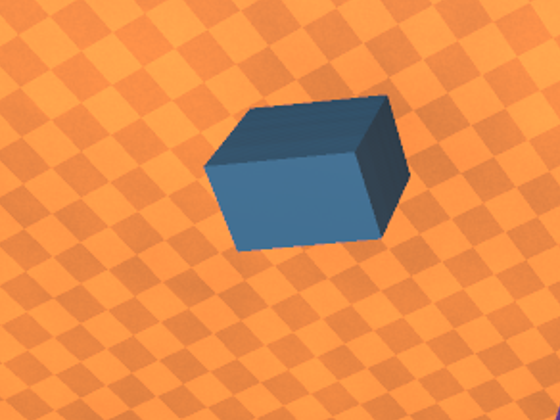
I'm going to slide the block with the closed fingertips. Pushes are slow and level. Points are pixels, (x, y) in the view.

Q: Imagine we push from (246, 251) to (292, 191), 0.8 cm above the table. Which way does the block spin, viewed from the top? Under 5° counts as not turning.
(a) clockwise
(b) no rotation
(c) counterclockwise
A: a
